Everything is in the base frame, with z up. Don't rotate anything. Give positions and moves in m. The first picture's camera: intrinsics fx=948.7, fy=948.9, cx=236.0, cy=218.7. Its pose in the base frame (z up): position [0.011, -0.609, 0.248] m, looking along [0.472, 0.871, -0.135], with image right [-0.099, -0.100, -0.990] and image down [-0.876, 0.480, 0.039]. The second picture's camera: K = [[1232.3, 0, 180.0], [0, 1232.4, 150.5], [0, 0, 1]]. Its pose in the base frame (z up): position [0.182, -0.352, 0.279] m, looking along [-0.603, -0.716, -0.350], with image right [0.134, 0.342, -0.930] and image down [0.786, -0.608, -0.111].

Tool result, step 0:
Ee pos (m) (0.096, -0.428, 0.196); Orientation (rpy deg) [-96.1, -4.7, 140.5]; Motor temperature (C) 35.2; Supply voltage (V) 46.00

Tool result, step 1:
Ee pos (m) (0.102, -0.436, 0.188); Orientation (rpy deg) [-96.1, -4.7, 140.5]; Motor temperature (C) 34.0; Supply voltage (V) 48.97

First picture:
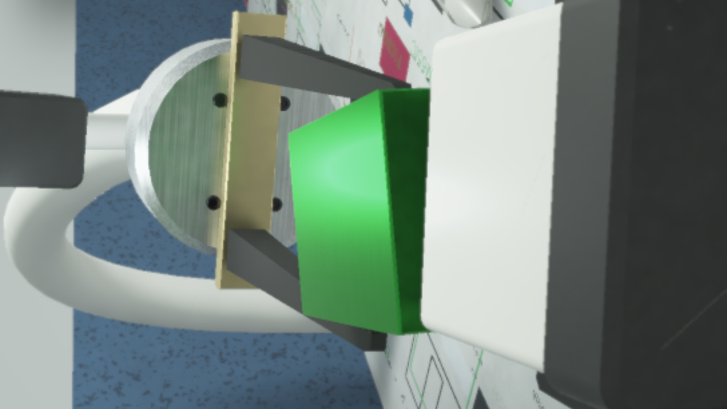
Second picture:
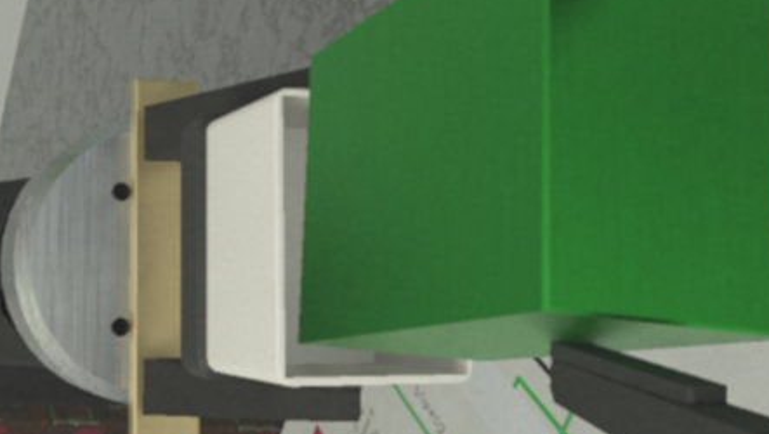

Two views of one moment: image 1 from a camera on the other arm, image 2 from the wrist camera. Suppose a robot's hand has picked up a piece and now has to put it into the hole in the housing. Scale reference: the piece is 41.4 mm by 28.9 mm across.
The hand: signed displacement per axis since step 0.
(0.006, -0.008, -0.008)

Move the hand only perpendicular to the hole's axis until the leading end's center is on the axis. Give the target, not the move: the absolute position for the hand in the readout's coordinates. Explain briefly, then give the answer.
Now at (0.102, -0.436, 0.188)
Move by (0.003, -0.001, -0.003)
x: 0.102 + 0.003 = 0.105
y: -0.436 - 0.001 = -0.437
z: 0.188 - 0.003 = 0.185
=> (0.105, -0.437, 0.185)
